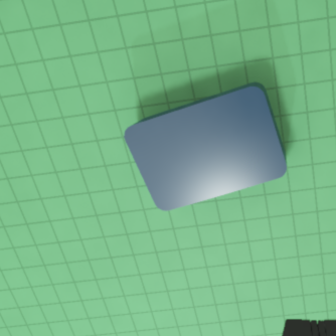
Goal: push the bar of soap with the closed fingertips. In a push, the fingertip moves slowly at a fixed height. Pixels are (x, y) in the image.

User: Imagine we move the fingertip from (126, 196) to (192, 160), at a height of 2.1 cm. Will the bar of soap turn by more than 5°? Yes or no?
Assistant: No
